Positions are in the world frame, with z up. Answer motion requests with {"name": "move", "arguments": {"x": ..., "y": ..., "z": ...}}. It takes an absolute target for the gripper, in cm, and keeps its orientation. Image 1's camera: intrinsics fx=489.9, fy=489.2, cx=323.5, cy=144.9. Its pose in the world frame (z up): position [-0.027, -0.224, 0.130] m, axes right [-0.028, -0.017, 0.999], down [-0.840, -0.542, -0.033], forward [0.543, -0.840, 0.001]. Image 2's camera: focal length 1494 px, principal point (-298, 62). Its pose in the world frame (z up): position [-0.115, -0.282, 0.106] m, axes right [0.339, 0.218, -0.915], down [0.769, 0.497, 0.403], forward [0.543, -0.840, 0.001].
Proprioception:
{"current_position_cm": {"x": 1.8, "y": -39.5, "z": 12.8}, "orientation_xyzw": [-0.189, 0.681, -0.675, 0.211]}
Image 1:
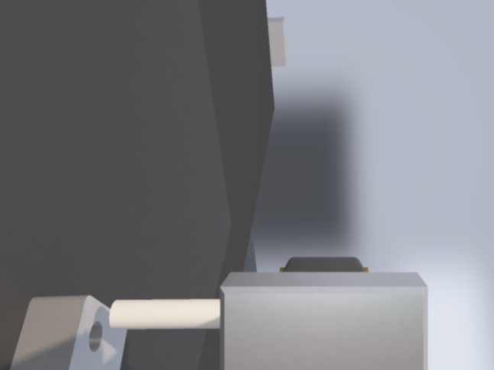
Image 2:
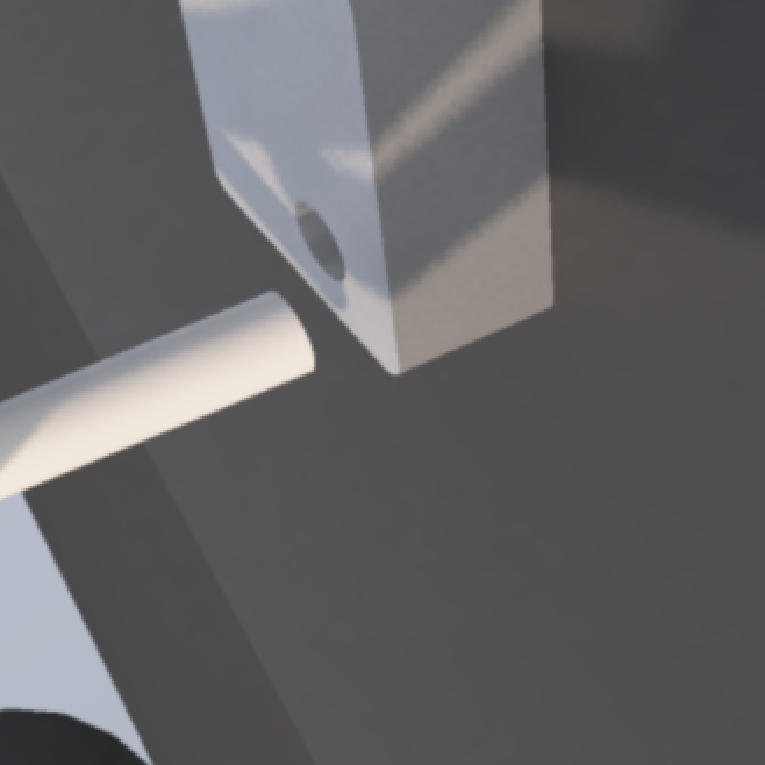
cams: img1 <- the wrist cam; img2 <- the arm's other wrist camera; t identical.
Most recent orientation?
[-0.189, 0.681, -0.675, 0.211]
